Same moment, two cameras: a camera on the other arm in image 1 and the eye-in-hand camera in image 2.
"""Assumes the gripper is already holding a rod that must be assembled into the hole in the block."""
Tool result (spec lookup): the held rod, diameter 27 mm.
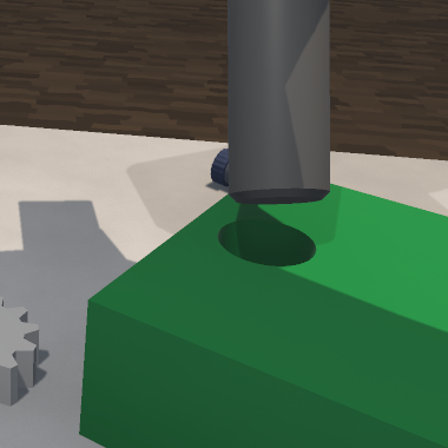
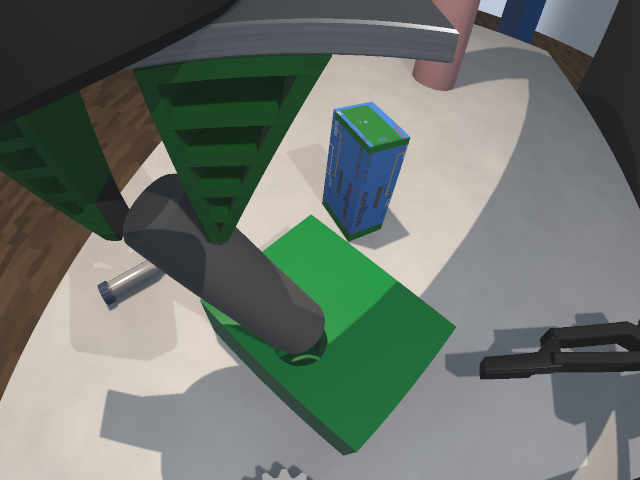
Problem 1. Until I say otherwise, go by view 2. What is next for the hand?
Swing the rod's tail end 31° to the right, pivoting on its bottom. Shift the rod 1.2 mm nearer to the camera. Then guide it straight in.
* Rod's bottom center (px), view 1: [278, 200]
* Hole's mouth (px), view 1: [266, 241]
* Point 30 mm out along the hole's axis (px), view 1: [286, 141]
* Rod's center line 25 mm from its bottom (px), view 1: [278, 109]
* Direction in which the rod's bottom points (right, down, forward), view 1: [0.01, 1.00, 0.01]
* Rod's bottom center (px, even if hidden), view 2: [300, 327]
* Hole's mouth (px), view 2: [299, 339]
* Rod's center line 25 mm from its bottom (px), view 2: [271, 305]
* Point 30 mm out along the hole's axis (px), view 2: [301, 314]
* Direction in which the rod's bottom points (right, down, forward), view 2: [0.45, 0.55, 0.70]
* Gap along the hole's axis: 12.8 mm
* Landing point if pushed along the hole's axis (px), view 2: [299, 337]
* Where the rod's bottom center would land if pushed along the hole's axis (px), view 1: [270, 241]
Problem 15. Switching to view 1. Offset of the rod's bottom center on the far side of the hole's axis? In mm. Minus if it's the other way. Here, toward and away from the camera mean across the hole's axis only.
0.4
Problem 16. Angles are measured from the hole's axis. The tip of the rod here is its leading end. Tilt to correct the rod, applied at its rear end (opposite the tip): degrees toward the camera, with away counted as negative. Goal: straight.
29°
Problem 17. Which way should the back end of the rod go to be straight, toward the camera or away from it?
Toward the camera, by 29°.
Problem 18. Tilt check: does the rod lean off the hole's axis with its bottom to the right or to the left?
Right
